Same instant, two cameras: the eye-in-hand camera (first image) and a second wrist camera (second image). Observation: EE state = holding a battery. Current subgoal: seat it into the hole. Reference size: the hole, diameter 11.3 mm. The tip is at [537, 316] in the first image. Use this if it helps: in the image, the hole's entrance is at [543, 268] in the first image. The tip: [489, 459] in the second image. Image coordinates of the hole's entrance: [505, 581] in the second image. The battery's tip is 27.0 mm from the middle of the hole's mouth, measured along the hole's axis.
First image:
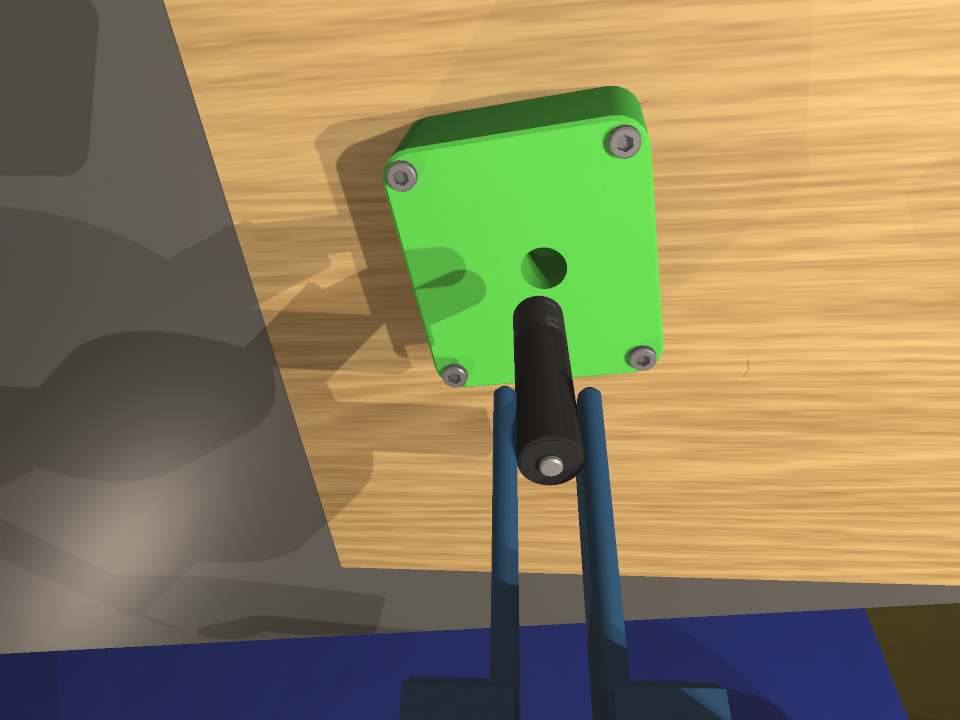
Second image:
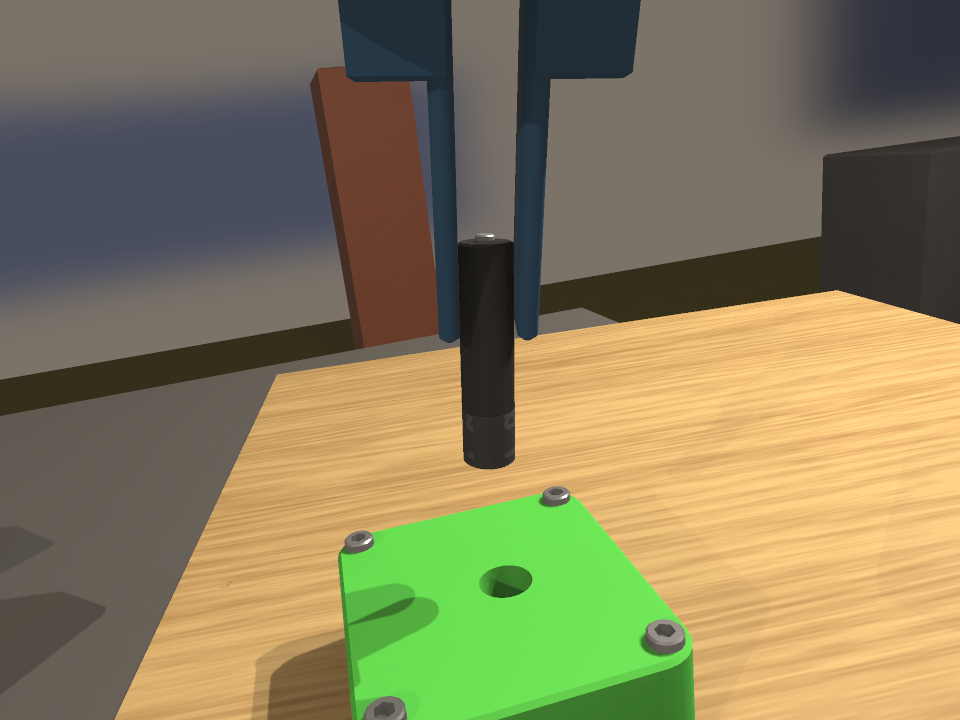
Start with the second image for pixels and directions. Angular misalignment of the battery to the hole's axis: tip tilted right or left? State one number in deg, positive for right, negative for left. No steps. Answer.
-5
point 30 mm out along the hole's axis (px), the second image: [489, 450]
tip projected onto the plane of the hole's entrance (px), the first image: [543, 258]
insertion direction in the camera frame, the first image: [0.11, -0.56, 0.82]
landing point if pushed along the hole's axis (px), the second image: [503, 573]
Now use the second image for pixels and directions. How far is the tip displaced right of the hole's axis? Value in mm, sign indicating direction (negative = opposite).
-0.3
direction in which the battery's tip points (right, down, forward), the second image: [0.02, 0.96, 0.28]
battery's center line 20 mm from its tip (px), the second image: [487, 365]
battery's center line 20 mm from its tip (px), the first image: [542, 373]
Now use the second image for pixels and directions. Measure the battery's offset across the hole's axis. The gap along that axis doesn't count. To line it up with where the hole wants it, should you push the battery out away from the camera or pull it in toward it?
Pull in
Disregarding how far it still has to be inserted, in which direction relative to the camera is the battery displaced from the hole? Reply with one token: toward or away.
away
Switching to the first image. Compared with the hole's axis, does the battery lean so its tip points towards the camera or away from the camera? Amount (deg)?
0°
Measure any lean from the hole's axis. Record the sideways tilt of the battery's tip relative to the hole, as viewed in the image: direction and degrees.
Left, 5°
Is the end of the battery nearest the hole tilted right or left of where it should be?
left
